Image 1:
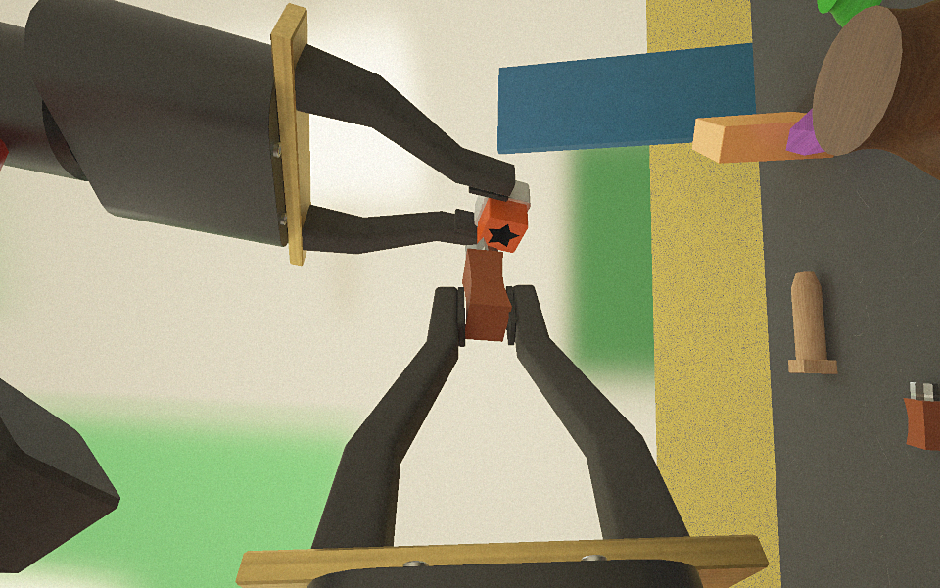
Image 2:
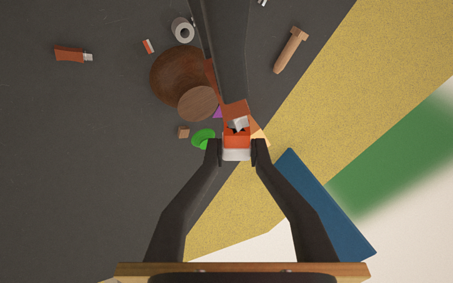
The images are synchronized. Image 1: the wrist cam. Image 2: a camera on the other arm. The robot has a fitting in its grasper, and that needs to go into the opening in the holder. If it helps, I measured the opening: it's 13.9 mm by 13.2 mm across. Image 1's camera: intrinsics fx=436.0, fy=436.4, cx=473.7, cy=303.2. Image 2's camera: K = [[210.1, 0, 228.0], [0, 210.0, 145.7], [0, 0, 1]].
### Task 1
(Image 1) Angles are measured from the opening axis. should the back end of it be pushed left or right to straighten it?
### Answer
left

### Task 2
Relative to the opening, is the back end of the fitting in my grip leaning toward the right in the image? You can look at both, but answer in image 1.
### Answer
Yes

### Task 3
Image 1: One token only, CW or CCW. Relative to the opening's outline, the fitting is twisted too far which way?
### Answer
CCW

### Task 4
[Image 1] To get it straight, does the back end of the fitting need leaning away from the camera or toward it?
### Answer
Away from the camera

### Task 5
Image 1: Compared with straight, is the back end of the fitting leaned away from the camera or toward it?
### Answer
Toward the camera

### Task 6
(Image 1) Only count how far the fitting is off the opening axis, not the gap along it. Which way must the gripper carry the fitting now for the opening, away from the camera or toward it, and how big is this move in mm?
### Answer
Away from the camera, 1.8 mm.

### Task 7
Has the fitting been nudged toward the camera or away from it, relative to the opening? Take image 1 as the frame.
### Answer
Toward it

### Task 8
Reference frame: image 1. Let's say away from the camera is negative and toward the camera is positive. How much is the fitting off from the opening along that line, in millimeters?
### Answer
+1.8 mm

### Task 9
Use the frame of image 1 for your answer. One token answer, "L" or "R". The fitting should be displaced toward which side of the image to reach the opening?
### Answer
R

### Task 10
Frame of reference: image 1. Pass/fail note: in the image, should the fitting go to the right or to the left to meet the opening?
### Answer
To the right

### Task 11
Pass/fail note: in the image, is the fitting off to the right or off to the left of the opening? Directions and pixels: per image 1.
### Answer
Off to the left
